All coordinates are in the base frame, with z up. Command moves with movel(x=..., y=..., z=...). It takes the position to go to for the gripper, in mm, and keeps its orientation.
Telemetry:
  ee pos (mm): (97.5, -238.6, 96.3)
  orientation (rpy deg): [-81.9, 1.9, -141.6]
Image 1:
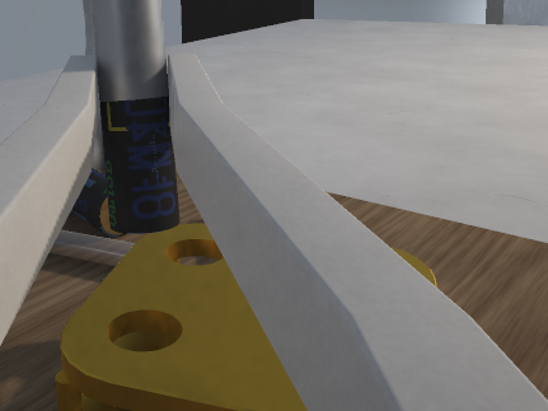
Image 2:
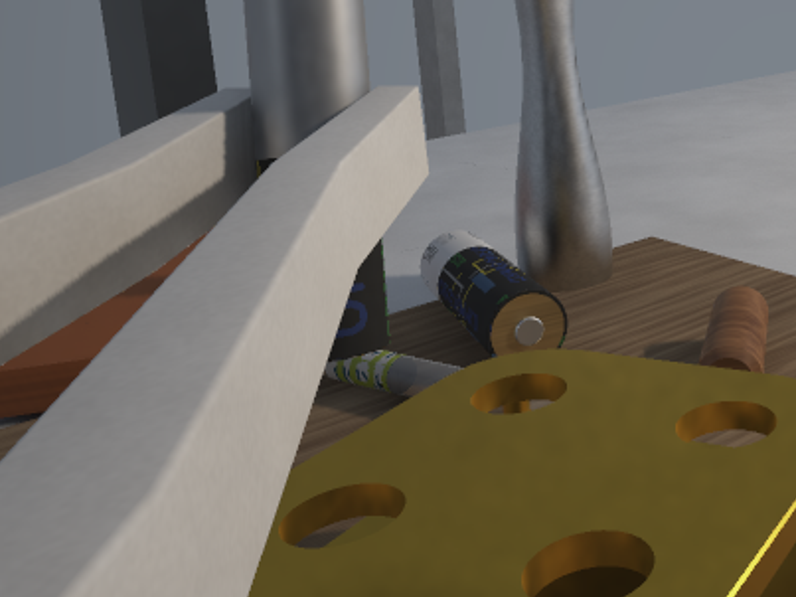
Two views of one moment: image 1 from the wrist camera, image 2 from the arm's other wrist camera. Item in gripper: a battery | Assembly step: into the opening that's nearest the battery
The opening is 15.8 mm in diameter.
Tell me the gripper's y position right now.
-238.6
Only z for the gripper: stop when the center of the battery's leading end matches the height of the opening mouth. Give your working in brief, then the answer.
Now at (97.5, -238.6, 96.3)
Move by (0.0, 0.0, -22.7)
x: 97.5 + 0.0 = 97.5
y: -238.6 + 0.0 = -238.6
z: 96.3 - 22.7 = 73.6
So: movel(x=97.5, y=-238.6, z=73.6)
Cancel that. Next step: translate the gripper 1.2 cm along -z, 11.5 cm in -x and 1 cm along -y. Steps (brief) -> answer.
Now at (97.5, -238.6, 96.3)
Move by (-115.0, -10.0, -12.0)
x: 97.5 - 115.0 = -17.5
y: -238.6 - 10.0 = -248.6
z: 96.3 - 12.0 = 84.3
So: movel(x=-17.5, y=-248.6, z=84.3)
